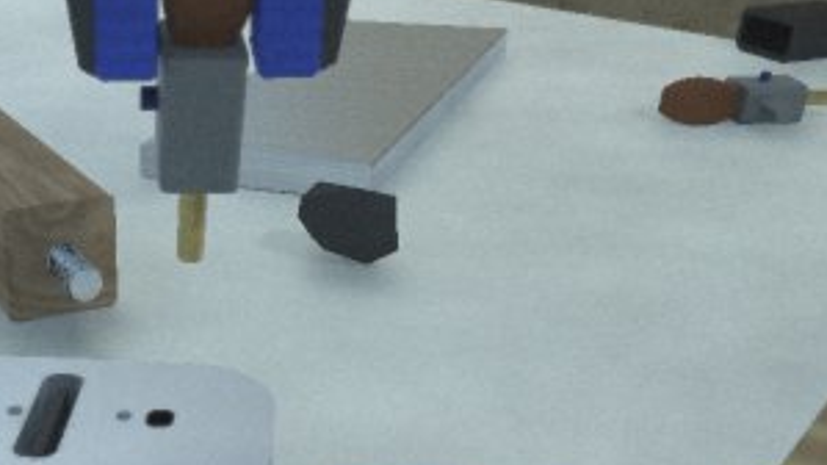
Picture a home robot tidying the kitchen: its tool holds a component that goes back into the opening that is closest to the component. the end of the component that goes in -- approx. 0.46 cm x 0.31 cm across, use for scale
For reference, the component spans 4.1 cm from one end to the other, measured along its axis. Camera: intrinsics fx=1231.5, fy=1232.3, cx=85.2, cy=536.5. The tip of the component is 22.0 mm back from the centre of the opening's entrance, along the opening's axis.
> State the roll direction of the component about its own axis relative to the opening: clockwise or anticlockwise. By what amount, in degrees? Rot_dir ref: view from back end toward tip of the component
Can't tell exactly from this view: somewhere between 0 degrees and 34 degrees anticlockwise. A closer look or another angle would help.
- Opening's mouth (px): (159, 418)
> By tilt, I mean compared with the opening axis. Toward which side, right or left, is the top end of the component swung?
right
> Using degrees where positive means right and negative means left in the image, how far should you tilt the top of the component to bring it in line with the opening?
-3°
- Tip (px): (189, 254)
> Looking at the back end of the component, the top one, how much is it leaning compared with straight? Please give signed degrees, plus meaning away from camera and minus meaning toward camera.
-6°
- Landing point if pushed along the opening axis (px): (188, 419)
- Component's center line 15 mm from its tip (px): (197, 129)
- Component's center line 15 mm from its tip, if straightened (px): (190, 125)
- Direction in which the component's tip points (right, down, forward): [0.00, 0.77, 0.63]
